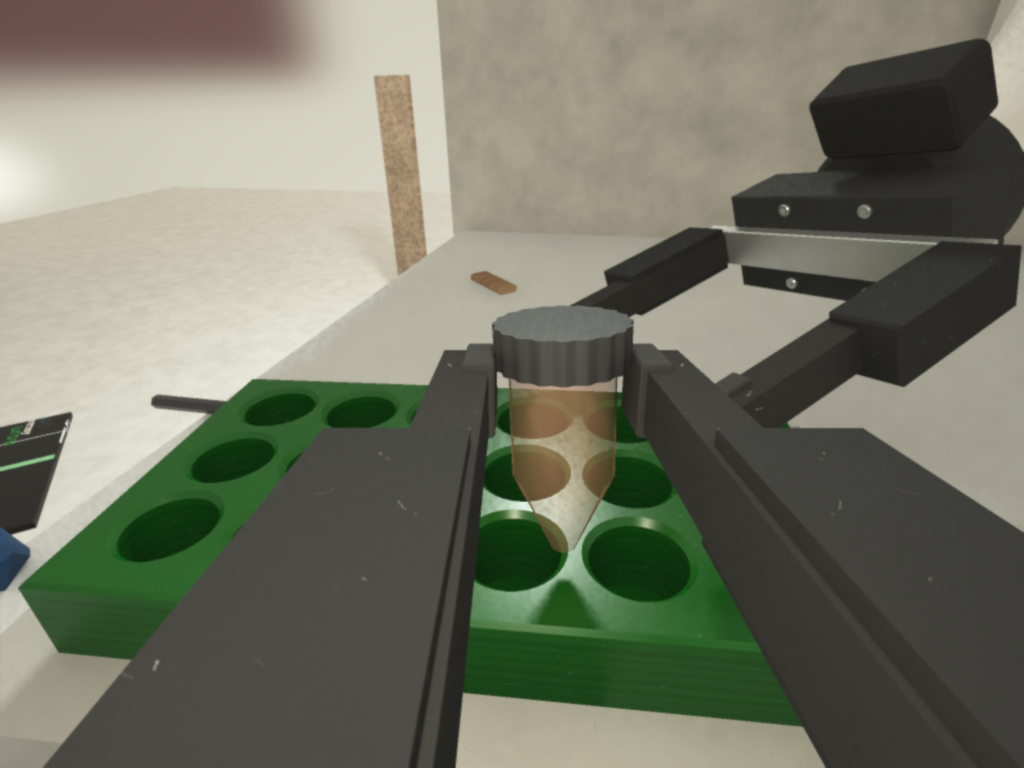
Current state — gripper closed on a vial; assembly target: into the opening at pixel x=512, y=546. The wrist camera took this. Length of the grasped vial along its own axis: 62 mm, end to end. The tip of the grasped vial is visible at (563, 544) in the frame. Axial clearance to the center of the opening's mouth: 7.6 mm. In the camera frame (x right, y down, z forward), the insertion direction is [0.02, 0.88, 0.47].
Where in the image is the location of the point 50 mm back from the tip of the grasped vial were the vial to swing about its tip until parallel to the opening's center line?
(568, 381)
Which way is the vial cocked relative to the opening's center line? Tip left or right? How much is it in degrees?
Right, 1 degree
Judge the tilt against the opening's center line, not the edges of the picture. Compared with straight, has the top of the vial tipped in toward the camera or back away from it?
It has tipped 7 degrees back away from the camera.
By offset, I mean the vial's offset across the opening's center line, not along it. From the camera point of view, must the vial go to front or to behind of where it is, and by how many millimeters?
To behind, 6.6 mm
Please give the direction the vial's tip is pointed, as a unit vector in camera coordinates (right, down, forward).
[0.04, 0.93, 0.36]
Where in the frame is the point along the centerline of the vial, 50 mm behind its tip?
(562, 370)
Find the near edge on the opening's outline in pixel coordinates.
(510, 585)
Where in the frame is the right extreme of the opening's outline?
(561, 547)
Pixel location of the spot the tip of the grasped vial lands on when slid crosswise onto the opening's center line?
(511, 526)
